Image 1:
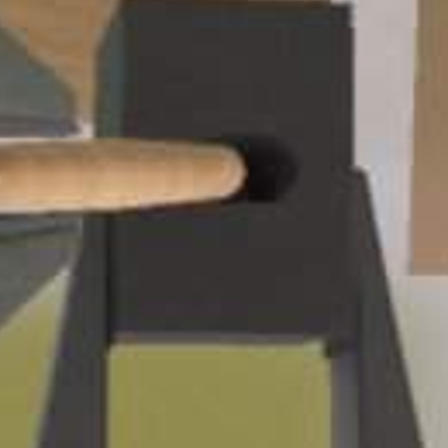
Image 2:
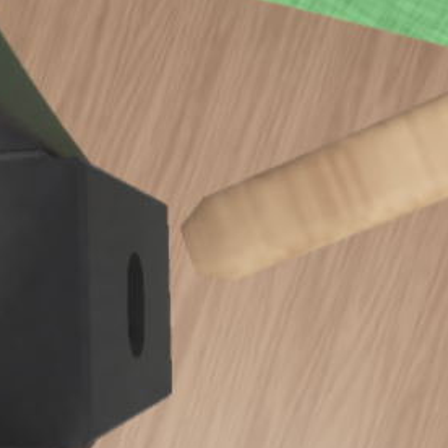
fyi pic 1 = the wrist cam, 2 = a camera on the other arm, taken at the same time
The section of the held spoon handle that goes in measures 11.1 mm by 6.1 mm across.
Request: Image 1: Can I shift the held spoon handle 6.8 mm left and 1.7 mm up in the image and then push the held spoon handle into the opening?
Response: No. That move goes the wrong way. Tilt the held spoon handle's tail end 19° right and 8° up in the image, pivoting on its leading end. Move the held spoon handle 6.8 mm right and 1.7 mm up in the image. Then slide it straight in.
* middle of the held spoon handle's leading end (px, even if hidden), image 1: x=202, y=171
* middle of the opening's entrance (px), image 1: x=245, y=168
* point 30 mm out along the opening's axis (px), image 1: x=295, y=130
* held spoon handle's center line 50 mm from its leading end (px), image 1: x=111, y=173
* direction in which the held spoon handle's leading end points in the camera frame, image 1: [0.16, 0.02, 0.99]
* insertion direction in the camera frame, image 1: [-0.17, 0.16, 0.97]
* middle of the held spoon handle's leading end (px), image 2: x=191, y=249
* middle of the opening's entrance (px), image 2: x=136, y=305
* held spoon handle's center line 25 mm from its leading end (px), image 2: x=384, y=171
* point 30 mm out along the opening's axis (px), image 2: x=375, y=299
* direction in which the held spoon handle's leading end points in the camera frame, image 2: [-0.87, 0.35, 0.34]
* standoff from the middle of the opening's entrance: 7.8 mm
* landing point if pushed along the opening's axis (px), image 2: x=131, y=252
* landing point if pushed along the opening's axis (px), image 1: x=193, y=180
